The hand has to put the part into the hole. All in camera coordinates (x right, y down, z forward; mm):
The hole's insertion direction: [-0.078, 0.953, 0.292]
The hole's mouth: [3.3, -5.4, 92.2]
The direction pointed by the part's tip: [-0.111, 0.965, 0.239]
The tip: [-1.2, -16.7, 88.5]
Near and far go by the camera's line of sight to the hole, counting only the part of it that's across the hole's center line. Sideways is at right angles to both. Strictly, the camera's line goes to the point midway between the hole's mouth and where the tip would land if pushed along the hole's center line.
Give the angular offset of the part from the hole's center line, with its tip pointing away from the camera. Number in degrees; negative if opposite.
-3
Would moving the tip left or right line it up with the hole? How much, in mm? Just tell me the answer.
Right, 5 mm
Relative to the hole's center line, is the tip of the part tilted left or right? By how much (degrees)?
Left, 2°
